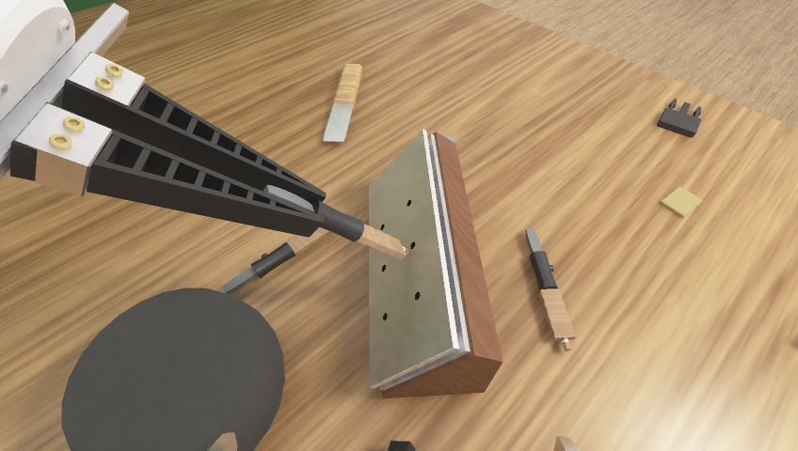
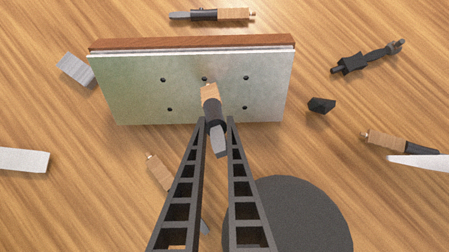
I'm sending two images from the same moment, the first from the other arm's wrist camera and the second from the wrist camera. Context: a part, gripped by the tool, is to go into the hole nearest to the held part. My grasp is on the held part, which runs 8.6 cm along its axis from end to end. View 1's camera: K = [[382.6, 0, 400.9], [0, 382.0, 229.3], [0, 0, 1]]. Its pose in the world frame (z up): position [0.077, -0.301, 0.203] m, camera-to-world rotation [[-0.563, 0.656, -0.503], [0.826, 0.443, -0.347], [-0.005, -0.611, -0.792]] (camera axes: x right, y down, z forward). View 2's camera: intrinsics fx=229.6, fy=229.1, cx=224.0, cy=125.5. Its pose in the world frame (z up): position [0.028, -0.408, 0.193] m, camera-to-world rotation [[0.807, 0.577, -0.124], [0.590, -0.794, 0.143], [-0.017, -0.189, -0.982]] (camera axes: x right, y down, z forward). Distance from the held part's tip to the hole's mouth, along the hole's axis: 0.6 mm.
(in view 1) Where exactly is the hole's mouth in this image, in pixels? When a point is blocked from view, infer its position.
(412, 245)
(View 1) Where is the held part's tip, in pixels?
(407, 252)
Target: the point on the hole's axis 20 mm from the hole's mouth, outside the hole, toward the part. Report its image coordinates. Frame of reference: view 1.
(382, 233)
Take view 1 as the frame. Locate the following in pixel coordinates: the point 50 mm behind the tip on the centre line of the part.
(337, 222)
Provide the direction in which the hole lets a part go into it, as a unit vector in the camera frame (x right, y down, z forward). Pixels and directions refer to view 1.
[0.80, 0.33, 0.50]
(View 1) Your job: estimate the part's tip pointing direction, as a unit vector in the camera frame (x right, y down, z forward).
[0.66, 0.32, 0.68]
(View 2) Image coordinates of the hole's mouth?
(204, 78)
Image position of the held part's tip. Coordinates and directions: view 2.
(208, 84)
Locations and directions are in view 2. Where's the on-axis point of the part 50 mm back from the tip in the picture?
(213, 115)
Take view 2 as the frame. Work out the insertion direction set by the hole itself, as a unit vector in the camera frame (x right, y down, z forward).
[-0.01, -0.67, 0.75]
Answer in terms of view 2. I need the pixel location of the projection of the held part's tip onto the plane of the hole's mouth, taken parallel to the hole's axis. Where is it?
(208, 84)
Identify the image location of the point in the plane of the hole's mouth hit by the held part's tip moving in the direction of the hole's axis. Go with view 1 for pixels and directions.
(408, 253)
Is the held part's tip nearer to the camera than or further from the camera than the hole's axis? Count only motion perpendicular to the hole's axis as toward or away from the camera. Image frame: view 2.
Further
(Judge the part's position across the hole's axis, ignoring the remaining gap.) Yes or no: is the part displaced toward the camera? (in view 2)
No
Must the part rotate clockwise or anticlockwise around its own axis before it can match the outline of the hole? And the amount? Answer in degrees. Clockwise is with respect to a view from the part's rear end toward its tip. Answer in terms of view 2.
Can't tell exactly from this view: probably between 40.0 degrees clockwise and 3.0 degrees anticlockwise. A closer look or another angle would help.
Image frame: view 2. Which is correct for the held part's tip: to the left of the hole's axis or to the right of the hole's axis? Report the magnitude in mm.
Right, 3.2 mm
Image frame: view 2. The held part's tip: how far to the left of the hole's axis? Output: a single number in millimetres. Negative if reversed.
-3.2
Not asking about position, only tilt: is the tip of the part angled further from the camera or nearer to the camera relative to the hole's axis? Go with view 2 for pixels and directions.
Further
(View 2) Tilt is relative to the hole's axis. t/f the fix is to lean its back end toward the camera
false
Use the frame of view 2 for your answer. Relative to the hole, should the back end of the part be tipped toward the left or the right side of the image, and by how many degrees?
Toward the left side, 5.3 degrees
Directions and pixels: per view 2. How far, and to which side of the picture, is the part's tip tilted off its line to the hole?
5.3° to the left
